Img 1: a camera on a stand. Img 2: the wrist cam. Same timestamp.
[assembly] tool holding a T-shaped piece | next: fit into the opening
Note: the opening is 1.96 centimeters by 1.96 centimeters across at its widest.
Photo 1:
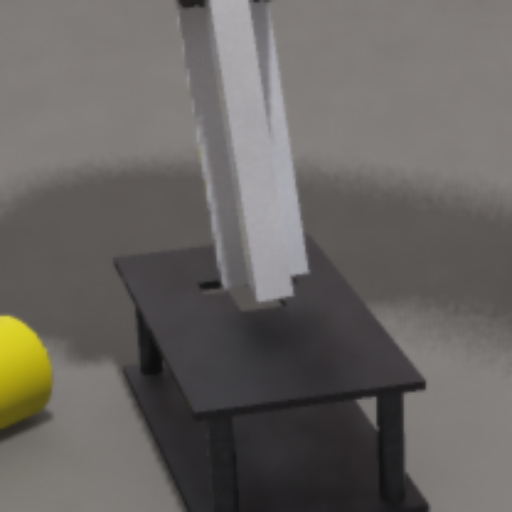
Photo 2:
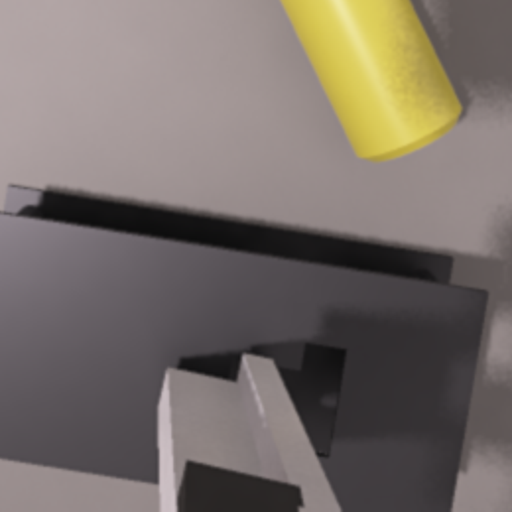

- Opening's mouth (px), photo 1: (253, 292)
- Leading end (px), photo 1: (269, 285)
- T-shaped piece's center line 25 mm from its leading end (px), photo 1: (250, 164)
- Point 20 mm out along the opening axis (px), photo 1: (248, 198)
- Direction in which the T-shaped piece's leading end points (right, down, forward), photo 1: [0.15, 0.90, 0.40]
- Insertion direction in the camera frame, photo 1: [0.06, 0.91, 0.42]
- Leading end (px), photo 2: (212, 398)
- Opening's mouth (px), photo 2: (283, 394)
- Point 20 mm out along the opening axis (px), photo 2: (292, 442)
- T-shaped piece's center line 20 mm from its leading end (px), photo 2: (220, 438)
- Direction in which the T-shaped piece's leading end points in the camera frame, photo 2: [-0.04, 0.05, 1.00]
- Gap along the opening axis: 5.6 mm
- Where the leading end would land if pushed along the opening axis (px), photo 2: (211, 386)
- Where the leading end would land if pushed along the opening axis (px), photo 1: (270, 312)

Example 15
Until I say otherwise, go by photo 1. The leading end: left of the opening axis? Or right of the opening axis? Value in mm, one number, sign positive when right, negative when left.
3.1

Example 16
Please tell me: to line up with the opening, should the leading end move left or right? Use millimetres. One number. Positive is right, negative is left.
-3.1

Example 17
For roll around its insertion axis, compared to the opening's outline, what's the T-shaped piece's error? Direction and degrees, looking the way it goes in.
Clockwise 4°

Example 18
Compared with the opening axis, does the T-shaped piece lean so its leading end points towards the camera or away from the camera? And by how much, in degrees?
1 deg towards

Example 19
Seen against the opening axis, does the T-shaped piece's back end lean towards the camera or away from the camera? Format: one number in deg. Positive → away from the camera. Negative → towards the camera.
1

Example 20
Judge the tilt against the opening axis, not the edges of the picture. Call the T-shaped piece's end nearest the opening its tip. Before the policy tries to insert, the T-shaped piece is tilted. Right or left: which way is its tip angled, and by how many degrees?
Right, 5 degrees

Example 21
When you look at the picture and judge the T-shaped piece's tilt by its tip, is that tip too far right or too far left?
The tip is too far right.

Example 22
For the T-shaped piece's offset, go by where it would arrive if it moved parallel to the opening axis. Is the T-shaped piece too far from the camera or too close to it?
Too close to the camera, by 12.2 mm.

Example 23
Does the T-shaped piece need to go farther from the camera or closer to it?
Farther from the camera, by 12.2 mm.

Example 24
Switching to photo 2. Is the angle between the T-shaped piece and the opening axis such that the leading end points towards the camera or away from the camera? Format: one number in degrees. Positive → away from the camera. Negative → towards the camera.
4

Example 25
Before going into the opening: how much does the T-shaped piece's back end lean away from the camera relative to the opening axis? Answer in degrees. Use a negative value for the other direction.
-4

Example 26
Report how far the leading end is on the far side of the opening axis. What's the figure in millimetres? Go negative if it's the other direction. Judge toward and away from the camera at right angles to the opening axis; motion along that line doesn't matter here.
-2.8

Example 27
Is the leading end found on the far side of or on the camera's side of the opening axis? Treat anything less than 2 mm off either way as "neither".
Camera's side
